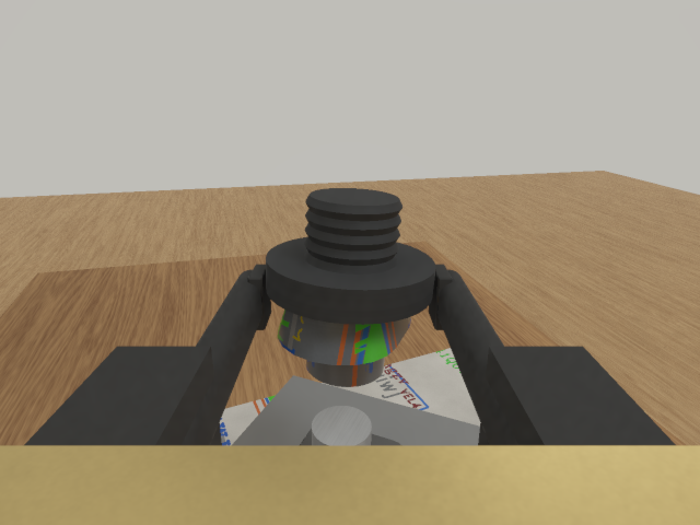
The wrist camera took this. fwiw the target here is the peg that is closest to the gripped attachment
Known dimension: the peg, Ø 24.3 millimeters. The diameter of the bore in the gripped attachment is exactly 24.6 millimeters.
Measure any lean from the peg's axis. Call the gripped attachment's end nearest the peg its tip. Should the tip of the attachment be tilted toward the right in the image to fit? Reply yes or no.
yes

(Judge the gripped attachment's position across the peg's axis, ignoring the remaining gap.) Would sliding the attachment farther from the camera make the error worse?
No

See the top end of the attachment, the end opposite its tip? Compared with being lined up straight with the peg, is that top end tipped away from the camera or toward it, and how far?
Away from the camera, 3 degrees.

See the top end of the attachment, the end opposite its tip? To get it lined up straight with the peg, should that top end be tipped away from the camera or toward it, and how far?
Toward the camera, 3 degrees.

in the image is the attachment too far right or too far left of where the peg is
too far right

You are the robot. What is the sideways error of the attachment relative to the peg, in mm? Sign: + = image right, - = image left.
+1 mm
